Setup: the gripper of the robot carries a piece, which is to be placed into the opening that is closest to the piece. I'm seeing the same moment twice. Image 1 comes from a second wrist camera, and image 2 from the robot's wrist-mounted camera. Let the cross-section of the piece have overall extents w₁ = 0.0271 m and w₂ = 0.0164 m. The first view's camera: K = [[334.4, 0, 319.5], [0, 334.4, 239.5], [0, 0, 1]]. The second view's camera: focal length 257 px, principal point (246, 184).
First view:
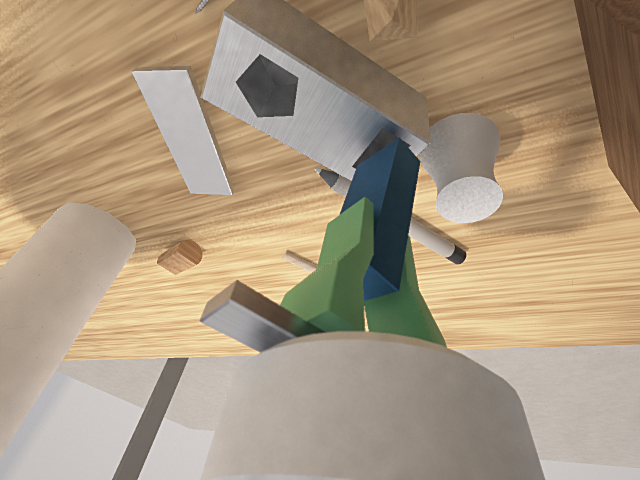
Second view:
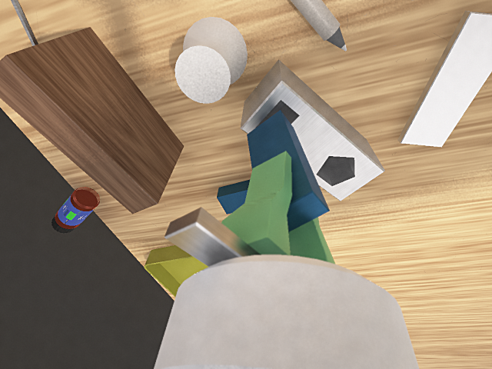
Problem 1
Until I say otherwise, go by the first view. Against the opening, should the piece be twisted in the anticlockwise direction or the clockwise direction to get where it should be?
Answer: anticlockwise

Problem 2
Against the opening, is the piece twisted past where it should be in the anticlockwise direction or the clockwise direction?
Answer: clockwise

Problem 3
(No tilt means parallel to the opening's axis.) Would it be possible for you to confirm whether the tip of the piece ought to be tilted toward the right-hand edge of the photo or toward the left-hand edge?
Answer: It ought to be tilted toward the left-hand edge.

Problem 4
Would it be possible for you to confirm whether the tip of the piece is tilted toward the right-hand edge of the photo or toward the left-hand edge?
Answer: It is tilted toward the right-hand edge.

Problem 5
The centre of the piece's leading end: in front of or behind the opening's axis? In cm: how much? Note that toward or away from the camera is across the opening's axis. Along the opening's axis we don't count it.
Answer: 0.19 cm in front

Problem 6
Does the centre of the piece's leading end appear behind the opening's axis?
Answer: no

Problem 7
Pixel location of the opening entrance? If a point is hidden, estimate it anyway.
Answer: (379, 156)

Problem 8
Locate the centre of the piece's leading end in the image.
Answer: (387, 163)

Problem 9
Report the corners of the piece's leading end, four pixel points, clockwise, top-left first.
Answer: (358, 165), (399, 137), (419, 160), (377, 184)

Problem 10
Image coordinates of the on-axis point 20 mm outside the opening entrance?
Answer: (378, 180)

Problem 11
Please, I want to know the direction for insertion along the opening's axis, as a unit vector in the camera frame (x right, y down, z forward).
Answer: [0.16, -0.74, 0.65]

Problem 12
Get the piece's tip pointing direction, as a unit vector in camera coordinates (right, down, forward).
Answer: [0.28, -0.72, 0.63]

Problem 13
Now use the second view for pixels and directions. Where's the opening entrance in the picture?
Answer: (276, 122)

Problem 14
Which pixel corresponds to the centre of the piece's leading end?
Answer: (270, 130)

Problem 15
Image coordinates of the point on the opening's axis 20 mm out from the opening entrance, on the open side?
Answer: (277, 137)

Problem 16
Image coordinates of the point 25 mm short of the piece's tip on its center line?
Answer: (276, 151)

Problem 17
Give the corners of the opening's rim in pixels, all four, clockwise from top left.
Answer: (280, 99), (299, 115), (272, 143), (253, 129)

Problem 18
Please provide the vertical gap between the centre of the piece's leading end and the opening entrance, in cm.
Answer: 0.85

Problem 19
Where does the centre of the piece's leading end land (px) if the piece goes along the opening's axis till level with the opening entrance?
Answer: (269, 124)

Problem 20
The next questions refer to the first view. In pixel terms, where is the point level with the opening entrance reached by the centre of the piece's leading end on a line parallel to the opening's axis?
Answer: (388, 153)
